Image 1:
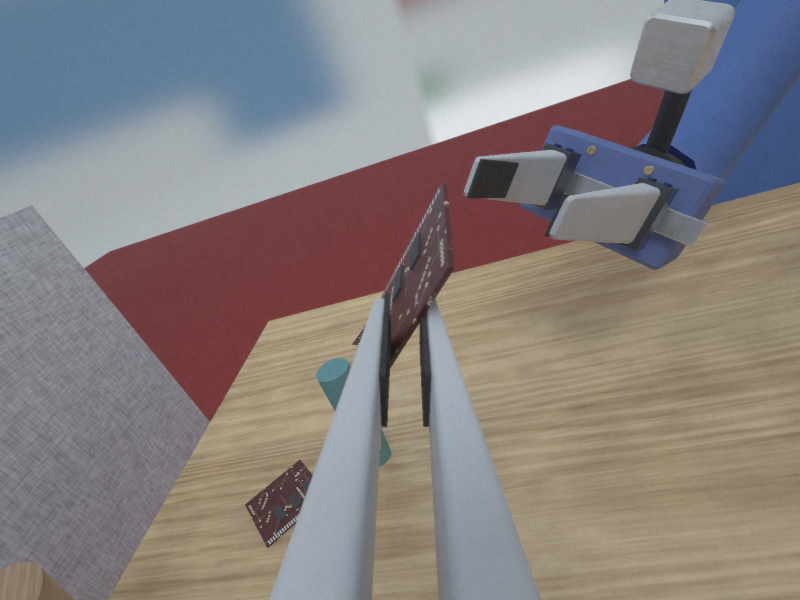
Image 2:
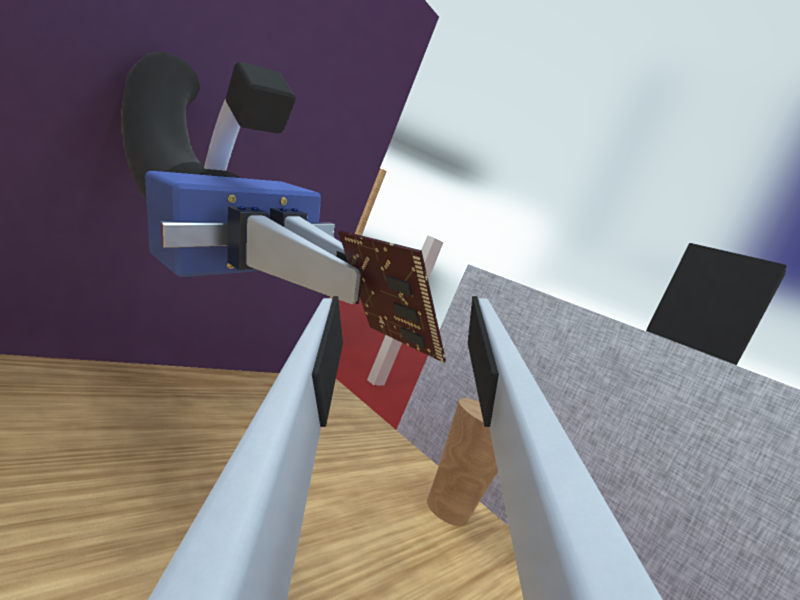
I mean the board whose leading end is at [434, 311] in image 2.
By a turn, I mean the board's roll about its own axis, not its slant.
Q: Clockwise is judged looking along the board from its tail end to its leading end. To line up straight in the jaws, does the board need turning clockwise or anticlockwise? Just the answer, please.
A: anticlockwise

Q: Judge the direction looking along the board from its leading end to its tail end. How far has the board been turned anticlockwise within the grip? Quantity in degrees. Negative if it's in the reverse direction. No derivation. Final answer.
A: 25

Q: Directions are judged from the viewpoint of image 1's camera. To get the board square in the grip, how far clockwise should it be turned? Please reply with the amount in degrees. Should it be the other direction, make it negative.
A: -25

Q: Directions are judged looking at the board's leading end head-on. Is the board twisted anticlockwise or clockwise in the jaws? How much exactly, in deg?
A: anticlockwise, 25°
